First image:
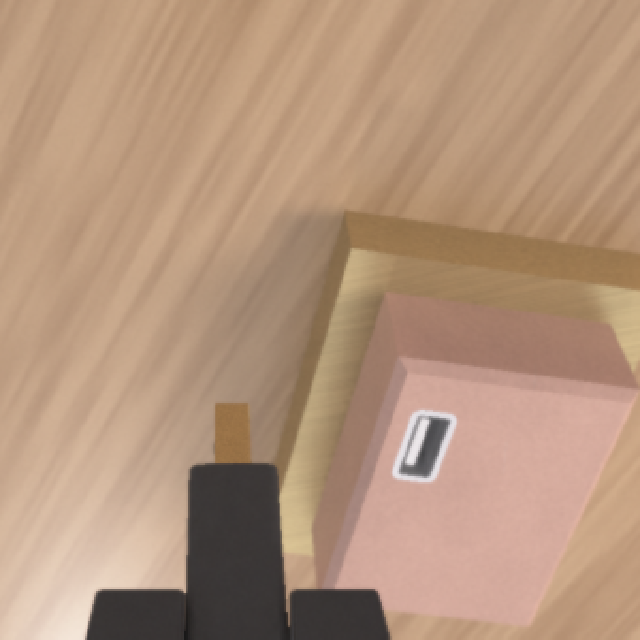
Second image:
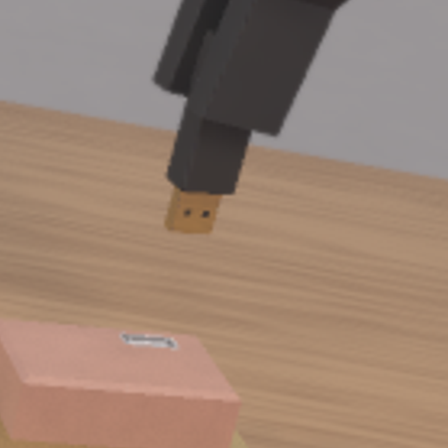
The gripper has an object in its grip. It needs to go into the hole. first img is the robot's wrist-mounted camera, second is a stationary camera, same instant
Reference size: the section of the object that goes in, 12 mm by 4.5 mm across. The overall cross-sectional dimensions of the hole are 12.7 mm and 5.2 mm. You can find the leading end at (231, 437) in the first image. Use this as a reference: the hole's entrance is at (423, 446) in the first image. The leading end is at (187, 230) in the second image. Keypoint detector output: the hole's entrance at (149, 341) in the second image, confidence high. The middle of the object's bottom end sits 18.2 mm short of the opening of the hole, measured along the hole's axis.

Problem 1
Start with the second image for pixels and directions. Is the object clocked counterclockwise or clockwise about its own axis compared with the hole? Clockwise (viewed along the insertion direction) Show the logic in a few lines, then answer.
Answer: Across its leading end, its midline runs from (166, 229) to (207, 231)
Matched to the hole, that would run from (165, 227) to (208, 233)
So it's rolled about 10° counterclockwise
So: Counterclockwise
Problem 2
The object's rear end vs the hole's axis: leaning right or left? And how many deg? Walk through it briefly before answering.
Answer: Leading end at (187, 230)
20 mm back along its center line: (207, 157)
If it were straight, that would be at (204, 157)
The difference has a component of 2.9 px right
At about 3.97 px/mm, that's 2.9 / 3.97 = 0.7 mm
Its rear end leans asin(0.7 / 20) = 2° that way, so its leading end points left
So: 2° right
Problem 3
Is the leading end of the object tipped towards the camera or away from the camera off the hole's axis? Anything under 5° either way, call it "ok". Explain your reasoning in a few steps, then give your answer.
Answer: If it were straight, the object would be seen about 72° from end-on
It's seen about 72° from end-on
Its rear end leans 72 - 72 = 0°
So: ok
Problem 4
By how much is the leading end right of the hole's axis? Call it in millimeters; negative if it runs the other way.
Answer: 2.8
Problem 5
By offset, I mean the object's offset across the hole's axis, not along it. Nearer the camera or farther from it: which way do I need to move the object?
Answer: Nearer the camera.
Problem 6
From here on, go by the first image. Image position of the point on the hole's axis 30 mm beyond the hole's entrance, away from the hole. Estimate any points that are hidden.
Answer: (460, 622)
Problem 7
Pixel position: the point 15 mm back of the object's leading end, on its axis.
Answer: (233, 529)
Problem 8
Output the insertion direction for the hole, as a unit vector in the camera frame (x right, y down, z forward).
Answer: [-0.01, -0.47, 0.88]
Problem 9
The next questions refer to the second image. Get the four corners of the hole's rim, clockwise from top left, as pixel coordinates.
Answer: (122, 334), (170, 339), (176, 347), (127, 343)
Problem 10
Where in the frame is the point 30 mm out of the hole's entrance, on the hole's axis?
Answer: (175, 228)
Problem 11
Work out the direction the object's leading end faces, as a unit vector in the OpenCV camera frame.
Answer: [-0.16, 0.88, 0.44]
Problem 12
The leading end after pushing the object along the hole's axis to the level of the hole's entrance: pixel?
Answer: (171, 295)
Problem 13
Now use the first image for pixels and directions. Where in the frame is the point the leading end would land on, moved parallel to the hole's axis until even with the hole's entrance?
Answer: (230, 342)
